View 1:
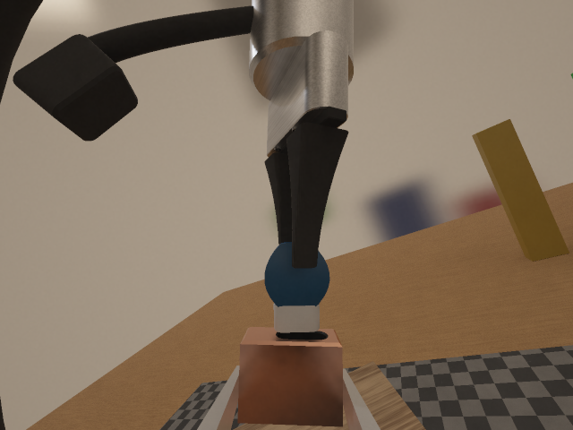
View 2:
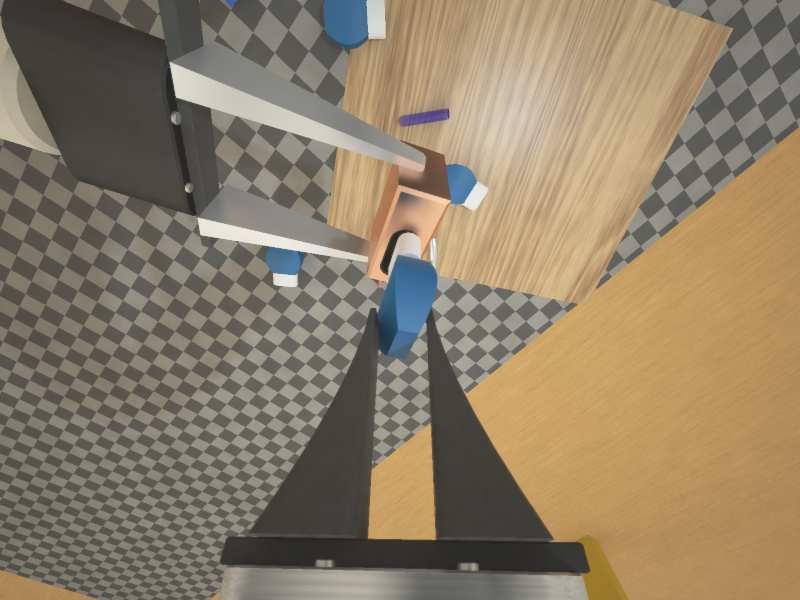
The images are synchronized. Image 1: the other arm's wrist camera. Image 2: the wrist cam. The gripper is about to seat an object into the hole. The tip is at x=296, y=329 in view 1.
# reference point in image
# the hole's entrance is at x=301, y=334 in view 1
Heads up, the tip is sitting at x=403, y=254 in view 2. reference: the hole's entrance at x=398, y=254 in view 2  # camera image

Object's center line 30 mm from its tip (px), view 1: x=296, y=280
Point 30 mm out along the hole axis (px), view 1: x=302, y=284
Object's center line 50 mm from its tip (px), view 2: x=402, y=337
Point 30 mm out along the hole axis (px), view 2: x=397, y=300
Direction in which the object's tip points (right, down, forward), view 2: [0.03, -0.75, 0.66]
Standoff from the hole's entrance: 2.7 mm
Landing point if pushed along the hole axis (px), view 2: x=403, y=251
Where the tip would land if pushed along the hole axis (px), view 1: x=296, y=333
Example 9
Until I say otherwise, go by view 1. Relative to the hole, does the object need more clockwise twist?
Yes.
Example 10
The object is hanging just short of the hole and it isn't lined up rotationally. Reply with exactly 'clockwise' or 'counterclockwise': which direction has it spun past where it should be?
counterclockwise
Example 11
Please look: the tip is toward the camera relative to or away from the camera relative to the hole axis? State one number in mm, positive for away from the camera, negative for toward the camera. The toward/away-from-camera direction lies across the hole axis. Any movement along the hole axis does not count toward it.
1.6
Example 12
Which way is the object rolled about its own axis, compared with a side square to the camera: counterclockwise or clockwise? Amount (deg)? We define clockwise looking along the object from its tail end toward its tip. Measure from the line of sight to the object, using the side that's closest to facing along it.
Counterclockwise, 4°
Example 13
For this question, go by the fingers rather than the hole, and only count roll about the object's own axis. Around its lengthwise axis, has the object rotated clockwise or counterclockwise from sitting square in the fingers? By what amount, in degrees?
Clockwise, 19°
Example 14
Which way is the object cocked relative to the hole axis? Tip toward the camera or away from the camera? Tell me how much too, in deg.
Away, 1°
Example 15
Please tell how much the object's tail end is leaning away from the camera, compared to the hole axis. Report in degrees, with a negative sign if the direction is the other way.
-1
